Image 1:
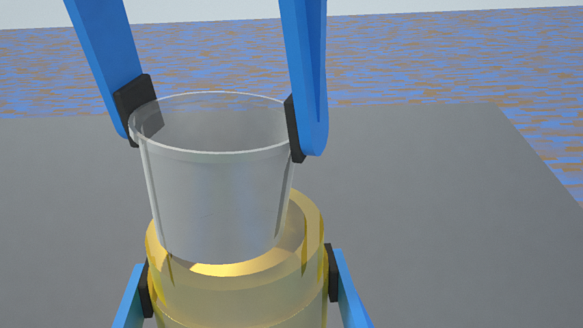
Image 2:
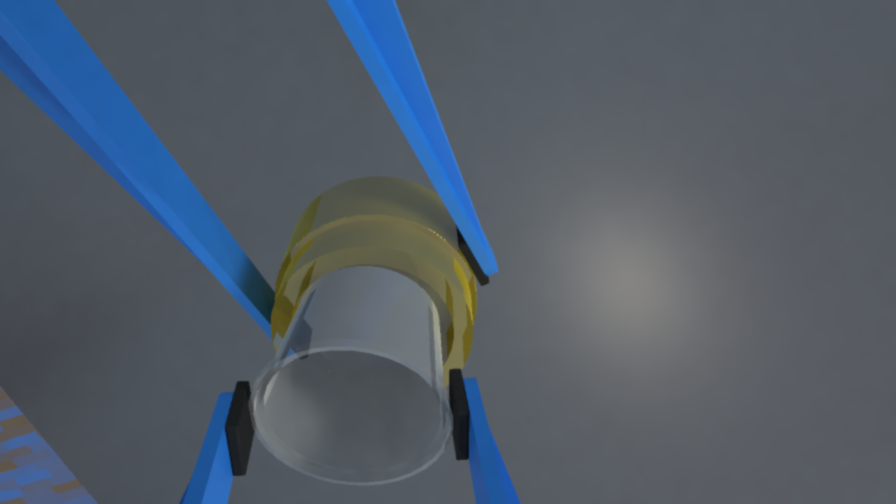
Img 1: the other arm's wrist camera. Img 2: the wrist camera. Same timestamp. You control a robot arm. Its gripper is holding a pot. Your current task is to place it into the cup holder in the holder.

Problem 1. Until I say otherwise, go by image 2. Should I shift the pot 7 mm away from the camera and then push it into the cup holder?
No. Swing the pot's rear end 6.3° towards the camera, pivoting on its leading end. Then make that move, and guide it straight in.
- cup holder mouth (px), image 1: (235, 226)
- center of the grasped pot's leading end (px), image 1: (221, 225)
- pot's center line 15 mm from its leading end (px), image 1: (220, 174)
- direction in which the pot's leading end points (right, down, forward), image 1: [-0.06, 0.90, 0.44]
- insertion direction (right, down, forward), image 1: [0.01, 0.86, 0.51]
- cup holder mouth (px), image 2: (372, 334)
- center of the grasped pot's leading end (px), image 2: (369, 322)
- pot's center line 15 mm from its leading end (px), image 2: (360, 368)
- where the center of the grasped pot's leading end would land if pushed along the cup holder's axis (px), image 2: (371, 308)
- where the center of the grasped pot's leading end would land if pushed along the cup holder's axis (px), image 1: (223, 242)

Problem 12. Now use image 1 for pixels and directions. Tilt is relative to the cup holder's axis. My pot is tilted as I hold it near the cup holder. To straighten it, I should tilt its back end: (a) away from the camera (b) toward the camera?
b

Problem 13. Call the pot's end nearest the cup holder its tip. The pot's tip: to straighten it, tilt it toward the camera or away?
Away, by 3.9°.
